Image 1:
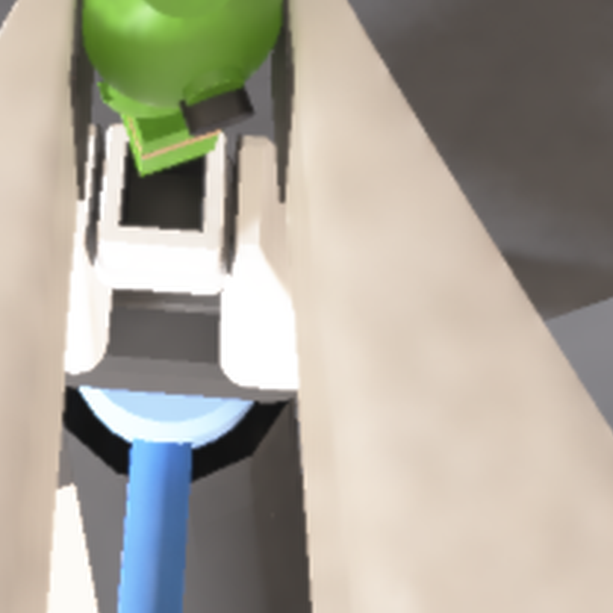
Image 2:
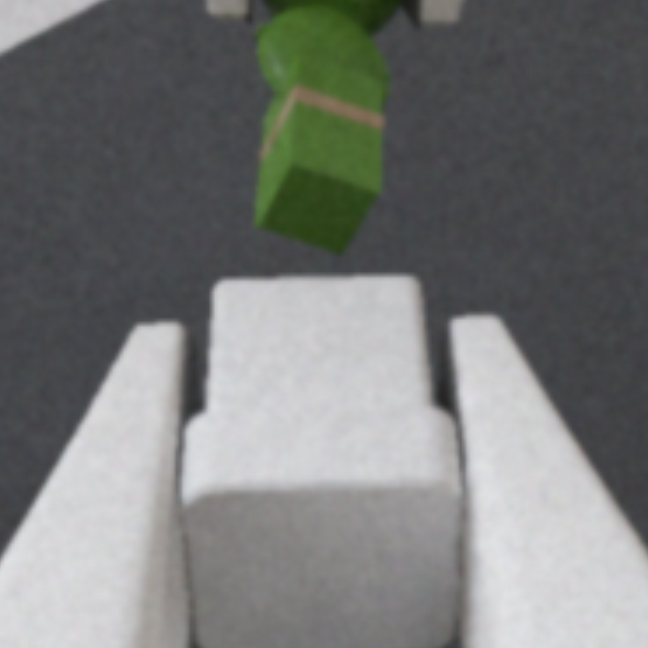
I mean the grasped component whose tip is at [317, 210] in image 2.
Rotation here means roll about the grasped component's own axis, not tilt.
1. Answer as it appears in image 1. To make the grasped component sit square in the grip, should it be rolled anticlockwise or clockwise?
clockwise
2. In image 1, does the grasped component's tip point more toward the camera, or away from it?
away
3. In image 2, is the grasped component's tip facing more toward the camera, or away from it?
toward
